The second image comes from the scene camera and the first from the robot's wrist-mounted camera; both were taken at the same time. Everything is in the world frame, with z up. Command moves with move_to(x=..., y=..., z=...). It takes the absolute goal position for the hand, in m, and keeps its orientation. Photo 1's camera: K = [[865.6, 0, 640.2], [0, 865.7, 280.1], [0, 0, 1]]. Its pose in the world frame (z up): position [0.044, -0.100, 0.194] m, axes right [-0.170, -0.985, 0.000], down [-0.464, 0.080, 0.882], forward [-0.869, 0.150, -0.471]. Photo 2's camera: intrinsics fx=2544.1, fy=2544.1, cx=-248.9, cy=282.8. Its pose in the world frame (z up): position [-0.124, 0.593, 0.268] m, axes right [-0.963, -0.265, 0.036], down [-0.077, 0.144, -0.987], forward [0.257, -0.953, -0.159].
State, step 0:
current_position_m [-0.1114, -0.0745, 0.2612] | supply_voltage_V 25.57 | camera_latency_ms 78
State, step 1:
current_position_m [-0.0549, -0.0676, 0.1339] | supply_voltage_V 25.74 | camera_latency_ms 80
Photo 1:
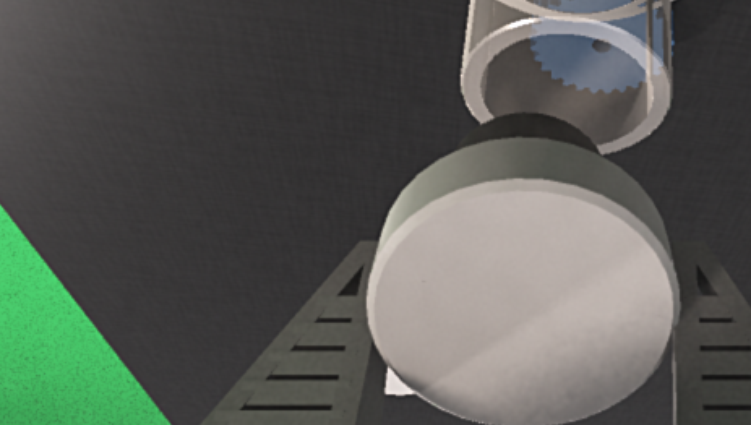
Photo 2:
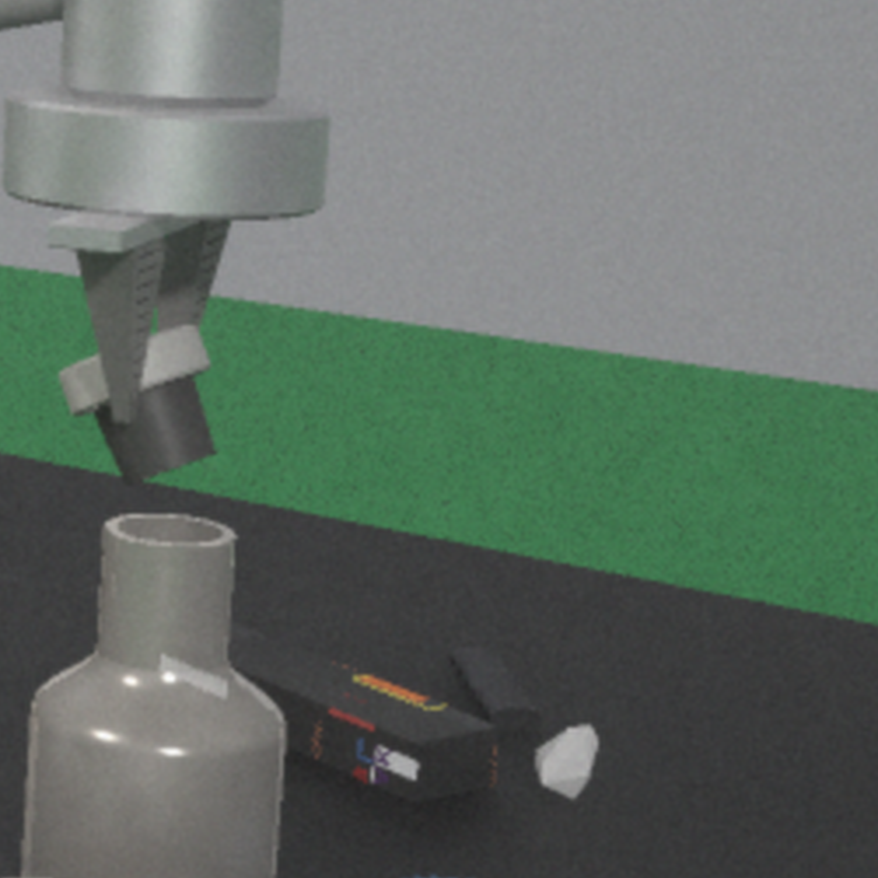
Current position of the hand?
[-0.0549, -0.0676, 0.1339]

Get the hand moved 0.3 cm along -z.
move_to(x=-0.0549, y=-0.0676, z=0.1309)

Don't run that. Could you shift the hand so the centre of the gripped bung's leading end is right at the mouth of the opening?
move_to(x=-0.0550, y=-0.0730, z=0.1164)
